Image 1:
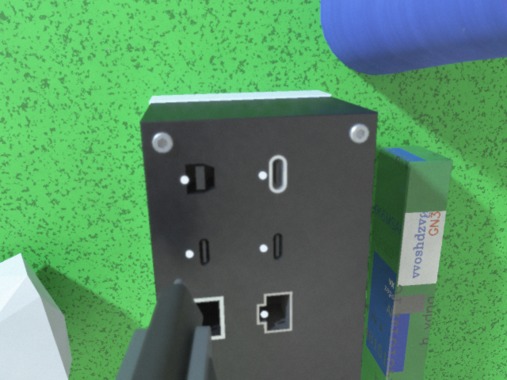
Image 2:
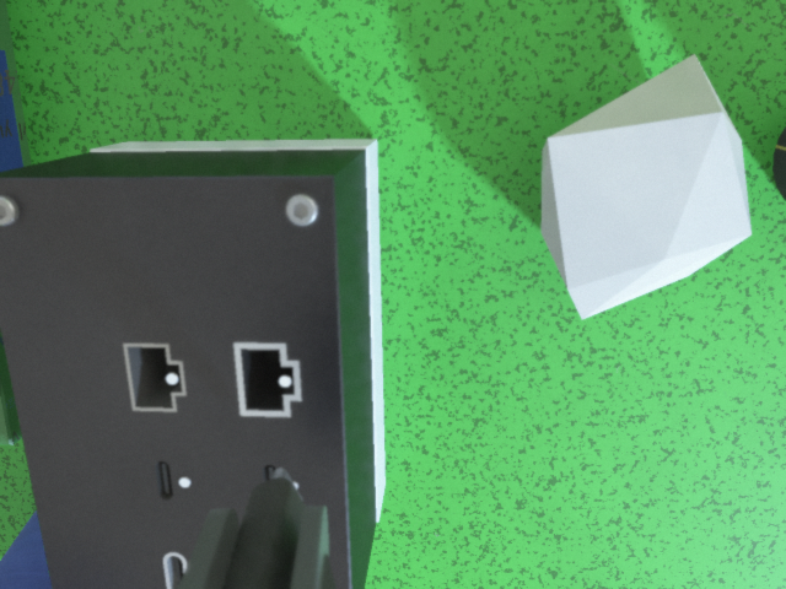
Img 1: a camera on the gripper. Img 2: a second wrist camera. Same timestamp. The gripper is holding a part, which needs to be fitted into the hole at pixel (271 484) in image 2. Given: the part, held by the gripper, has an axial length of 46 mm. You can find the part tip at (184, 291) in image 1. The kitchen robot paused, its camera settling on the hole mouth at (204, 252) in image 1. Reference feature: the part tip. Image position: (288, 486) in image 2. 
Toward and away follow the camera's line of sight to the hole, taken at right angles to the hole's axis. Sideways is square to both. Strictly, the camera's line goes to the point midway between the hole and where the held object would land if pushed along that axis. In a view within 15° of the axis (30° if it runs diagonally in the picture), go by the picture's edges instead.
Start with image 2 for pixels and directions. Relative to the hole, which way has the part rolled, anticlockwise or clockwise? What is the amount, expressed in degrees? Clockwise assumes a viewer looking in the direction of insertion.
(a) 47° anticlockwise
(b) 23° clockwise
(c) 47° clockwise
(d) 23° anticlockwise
d
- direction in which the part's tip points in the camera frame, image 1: [-0.02, -0.31, 0.95]
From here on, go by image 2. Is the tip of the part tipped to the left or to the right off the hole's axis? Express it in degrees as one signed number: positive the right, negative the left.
-6
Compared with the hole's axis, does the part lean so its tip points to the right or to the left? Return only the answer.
left
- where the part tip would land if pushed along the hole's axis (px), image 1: (184, 273)
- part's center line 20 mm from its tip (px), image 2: (273, 562)
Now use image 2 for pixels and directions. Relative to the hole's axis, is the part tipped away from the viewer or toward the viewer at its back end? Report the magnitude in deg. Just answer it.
toward, 3°
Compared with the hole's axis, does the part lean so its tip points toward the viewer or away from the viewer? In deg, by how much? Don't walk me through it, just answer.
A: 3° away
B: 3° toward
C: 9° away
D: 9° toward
A
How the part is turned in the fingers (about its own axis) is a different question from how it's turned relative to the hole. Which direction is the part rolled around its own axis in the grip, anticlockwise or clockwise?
anticlockwise
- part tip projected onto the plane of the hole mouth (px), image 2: (300, 457)
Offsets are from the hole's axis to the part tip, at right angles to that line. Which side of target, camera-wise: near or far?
Near.
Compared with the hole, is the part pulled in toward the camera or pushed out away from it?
Pulled in
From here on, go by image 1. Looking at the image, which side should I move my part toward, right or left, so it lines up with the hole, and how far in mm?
Right, 6.0 mm
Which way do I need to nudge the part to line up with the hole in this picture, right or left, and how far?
Right, 6.0 mm
